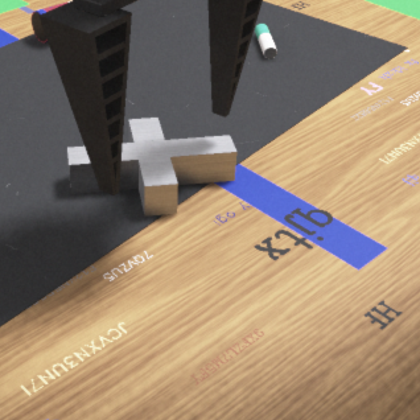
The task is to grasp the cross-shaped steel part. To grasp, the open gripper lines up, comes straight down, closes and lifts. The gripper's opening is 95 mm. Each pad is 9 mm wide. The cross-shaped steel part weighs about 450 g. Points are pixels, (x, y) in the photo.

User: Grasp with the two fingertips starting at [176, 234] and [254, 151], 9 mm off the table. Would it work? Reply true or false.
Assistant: false
